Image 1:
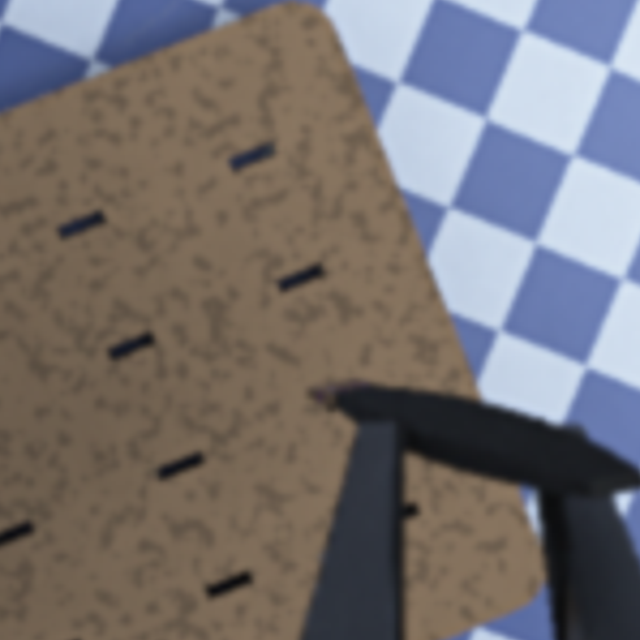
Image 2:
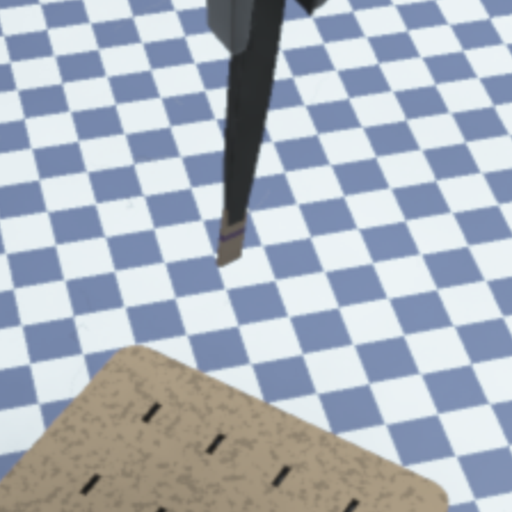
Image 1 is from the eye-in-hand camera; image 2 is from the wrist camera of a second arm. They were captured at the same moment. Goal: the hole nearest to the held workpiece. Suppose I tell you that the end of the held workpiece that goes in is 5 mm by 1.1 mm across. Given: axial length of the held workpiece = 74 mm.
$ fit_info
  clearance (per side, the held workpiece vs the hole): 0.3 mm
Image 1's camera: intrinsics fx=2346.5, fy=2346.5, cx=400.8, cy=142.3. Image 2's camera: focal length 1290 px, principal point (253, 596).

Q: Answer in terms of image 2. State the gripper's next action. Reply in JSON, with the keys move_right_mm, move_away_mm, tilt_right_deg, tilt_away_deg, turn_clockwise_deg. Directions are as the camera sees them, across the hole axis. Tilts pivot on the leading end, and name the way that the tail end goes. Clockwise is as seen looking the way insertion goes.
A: {"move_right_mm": -3.0, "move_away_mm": 3.0, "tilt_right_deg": -7, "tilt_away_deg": -10, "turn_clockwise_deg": -13}
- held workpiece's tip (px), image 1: (331, 387)
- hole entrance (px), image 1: (300, 277)
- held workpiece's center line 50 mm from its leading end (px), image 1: (501, 445)
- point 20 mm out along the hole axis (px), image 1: (308, 300)
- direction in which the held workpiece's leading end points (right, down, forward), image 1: [-0.28, 0.01, 0.96]
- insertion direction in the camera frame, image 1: [-0.09, -0.07, 0.99]
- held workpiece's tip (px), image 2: (228, 261)
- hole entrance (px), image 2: (215, 443)
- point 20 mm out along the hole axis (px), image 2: (213, 376)
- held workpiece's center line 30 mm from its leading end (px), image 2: (250, 86)
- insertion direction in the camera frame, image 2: [-0.01, 0.53, 0.85]
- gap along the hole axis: 51 mm
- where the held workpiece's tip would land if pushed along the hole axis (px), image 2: (230, 455)
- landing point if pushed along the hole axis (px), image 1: (306, 313)
